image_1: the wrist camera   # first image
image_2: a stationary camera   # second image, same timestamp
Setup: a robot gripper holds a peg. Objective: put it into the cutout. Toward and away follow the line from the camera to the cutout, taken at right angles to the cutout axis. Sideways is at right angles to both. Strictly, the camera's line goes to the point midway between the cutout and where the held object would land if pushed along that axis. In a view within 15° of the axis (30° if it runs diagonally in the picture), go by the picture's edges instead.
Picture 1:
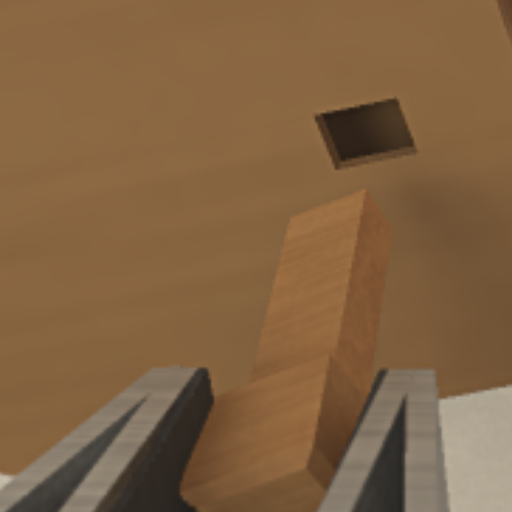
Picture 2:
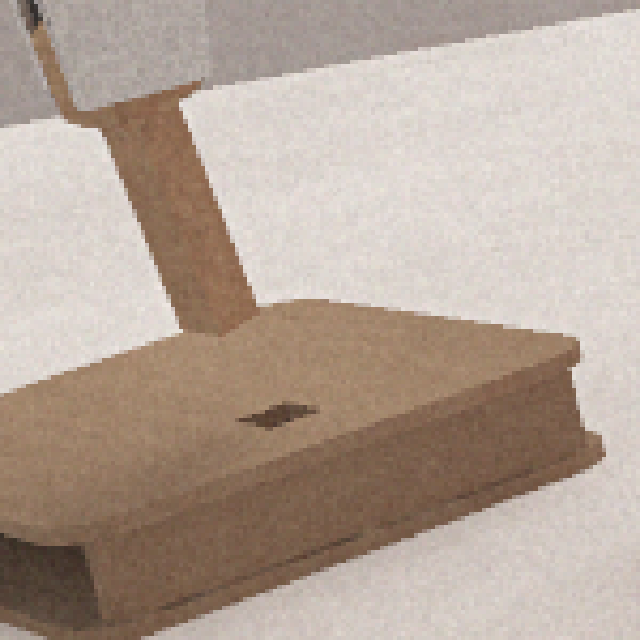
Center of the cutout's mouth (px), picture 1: (366, 134)
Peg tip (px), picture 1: (342, 223)
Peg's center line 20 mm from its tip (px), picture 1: (310, 381)
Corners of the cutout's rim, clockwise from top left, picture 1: (313, 115), (397, 97), (418, 153), (335, 170)
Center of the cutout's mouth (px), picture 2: (278, 415)
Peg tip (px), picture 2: (220, 320)
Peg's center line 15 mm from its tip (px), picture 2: (167, 185)
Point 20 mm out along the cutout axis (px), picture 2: (228, 224)
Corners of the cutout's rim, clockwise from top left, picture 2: (234, 421), (286, 402), (323, 409), (270, 428)
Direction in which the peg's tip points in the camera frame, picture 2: [0.31, 0.84, 0.44]
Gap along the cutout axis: 11 mm
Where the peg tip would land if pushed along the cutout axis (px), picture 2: (248, 425)
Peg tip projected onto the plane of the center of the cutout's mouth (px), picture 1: (374, 165)
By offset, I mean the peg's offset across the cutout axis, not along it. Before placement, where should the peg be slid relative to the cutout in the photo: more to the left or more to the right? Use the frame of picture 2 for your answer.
It should be slid more to the right.
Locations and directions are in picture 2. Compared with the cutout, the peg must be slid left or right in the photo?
Right
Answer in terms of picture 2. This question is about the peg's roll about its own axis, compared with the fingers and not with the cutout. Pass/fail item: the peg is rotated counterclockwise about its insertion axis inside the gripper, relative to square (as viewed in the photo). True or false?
True
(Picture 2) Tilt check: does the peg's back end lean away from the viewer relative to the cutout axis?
No
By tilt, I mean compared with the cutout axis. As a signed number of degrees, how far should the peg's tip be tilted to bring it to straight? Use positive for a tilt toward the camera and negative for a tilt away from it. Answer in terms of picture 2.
+9°
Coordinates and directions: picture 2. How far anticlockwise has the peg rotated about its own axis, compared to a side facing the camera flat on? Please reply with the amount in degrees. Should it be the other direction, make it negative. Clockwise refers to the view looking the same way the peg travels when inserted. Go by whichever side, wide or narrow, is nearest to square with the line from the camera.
+29
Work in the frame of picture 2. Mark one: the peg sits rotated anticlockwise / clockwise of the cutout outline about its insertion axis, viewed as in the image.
anticlockwise
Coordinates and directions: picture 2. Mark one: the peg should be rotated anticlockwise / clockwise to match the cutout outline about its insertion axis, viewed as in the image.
clockwise
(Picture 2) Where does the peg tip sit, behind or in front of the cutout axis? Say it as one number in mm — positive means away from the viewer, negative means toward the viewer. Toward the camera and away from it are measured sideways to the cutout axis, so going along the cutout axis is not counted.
-1
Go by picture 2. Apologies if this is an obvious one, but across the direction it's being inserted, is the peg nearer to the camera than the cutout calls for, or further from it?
nearer
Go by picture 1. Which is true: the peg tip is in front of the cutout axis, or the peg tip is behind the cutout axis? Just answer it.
Behind
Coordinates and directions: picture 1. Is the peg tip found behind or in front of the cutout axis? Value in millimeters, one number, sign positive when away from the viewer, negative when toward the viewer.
+3
